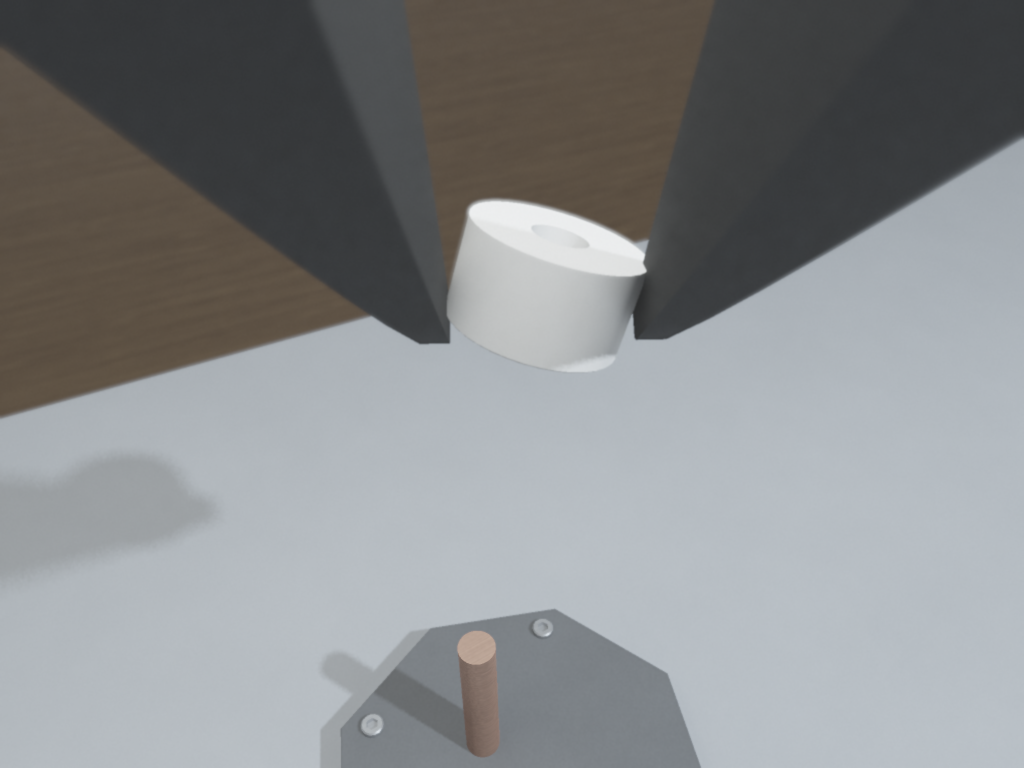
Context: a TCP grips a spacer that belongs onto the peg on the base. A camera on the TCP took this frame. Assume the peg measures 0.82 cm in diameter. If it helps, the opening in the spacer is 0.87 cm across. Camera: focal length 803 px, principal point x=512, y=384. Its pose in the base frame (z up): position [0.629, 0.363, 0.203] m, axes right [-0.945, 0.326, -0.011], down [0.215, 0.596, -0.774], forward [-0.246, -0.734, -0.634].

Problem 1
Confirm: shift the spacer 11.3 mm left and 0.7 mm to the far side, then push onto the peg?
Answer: Not yet. Swing the spacer's top 17° left and 12° to the near side, pivoting on its bottom. Then make that move, and guide it straight on.

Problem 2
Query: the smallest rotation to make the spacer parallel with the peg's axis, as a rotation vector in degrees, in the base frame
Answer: [-6, 19, 0]

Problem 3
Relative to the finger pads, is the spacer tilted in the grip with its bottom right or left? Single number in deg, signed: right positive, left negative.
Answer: -17

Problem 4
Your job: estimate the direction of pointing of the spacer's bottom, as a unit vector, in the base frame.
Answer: [0.33, 0.10, -0.94]

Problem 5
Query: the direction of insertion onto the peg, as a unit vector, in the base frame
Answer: [0.00, 0.00, -1.00]

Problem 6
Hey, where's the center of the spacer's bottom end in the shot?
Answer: x=530, y=329

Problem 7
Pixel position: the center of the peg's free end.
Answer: x=476, y=647

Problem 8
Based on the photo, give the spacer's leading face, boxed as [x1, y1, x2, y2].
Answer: [445, 290, 615, 374]

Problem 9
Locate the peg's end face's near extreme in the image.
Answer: x=476, y=664

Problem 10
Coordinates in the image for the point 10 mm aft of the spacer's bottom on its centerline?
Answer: x=550, y=267

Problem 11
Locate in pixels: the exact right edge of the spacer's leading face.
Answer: x=614, y=349

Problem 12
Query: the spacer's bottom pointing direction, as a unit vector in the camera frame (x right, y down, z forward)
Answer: [-0.27, 0.86, 0.44]

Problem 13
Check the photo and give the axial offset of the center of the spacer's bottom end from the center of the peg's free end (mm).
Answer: 83.8

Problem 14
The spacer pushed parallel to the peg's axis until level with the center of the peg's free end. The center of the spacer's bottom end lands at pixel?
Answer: x=529, y=648

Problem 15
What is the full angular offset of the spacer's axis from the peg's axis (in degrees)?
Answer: 20
